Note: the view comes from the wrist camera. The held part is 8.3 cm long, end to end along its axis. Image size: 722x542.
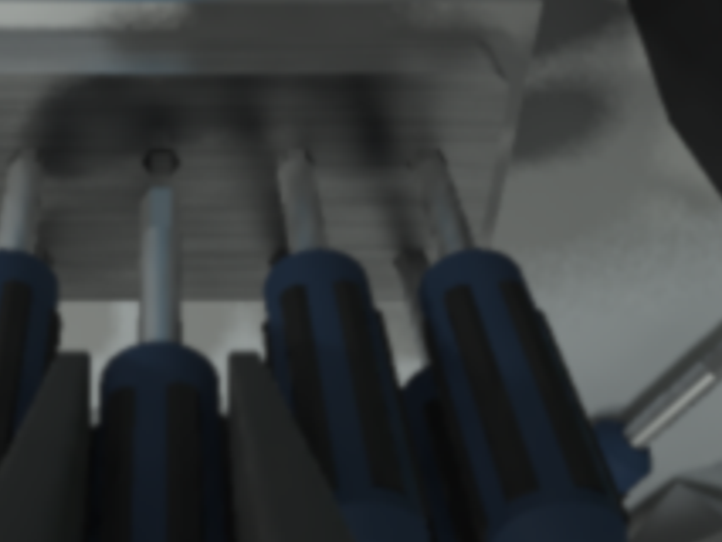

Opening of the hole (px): (161, 162)
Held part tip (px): (160, 199)
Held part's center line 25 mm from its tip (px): (160, 313)
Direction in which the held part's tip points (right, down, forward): [0.00, -0.55, 0.84]
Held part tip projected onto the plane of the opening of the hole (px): (160, 142)
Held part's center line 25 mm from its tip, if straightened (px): (160, 313)
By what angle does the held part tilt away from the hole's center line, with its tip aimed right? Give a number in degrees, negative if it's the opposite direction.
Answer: 0
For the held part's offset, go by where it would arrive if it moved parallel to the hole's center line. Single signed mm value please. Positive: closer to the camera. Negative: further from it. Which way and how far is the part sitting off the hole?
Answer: 4.0
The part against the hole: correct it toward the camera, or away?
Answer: away
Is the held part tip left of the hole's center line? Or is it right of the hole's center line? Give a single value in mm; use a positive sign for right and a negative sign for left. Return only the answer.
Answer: -0.1
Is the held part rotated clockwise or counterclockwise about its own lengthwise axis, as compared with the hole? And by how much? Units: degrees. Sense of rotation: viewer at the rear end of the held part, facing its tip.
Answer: Can't tell exactly from this view: probably between 18° clockwise and 10° counterclockwise. I'd look again from closer, or from another side.
